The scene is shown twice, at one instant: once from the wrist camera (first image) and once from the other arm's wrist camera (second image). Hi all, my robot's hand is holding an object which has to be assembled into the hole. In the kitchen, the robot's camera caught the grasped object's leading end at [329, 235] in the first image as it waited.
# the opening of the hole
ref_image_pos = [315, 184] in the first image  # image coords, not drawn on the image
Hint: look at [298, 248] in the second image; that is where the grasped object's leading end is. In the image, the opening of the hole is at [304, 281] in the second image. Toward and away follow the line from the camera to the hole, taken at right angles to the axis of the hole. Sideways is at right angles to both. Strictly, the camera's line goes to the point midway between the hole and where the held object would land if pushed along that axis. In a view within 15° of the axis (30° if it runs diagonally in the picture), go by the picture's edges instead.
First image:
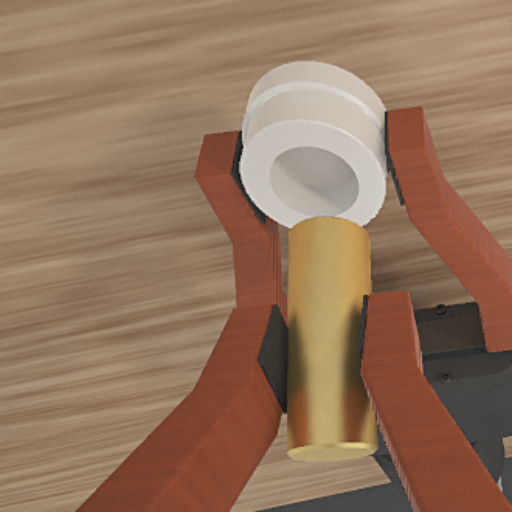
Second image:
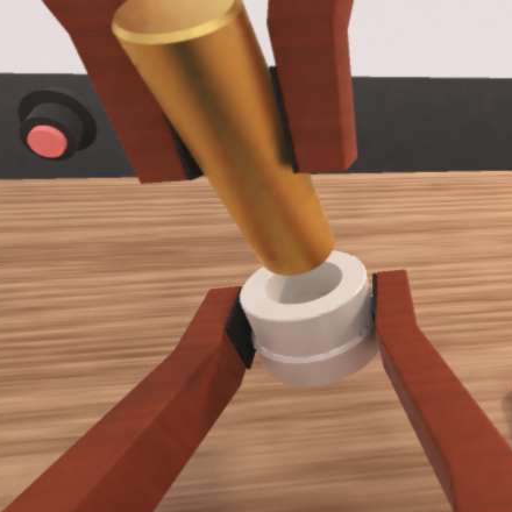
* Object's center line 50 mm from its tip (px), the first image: [333, 440]
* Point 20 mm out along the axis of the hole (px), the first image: [307, 239]
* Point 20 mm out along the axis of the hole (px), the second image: [282, 215]
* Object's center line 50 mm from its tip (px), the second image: [187, 30]
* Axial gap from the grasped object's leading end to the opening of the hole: 13.2 mm
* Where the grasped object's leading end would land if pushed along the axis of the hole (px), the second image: [311, 291]
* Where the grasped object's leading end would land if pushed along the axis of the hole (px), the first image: [333, 199]
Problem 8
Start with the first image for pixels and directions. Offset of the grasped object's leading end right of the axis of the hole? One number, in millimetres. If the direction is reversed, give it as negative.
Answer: 4.7
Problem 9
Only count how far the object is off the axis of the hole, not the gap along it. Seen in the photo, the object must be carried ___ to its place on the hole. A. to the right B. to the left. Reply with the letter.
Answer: B
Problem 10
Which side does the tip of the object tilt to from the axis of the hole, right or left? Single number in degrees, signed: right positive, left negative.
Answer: -6
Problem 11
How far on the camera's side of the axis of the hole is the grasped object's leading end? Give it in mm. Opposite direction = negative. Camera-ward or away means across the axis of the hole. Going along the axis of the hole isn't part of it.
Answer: -3.7
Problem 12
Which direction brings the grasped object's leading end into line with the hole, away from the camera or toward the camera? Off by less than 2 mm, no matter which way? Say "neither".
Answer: Toward
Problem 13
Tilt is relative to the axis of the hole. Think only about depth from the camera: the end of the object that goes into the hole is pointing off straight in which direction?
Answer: Toward the camera
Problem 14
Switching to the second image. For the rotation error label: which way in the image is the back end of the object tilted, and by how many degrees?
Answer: Left, 7°
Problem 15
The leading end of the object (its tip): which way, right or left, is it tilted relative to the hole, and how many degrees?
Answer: Right, 7°
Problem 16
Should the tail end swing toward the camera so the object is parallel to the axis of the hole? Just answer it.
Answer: No
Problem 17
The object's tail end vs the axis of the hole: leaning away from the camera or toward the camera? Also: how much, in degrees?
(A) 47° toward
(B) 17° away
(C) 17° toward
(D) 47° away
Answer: C
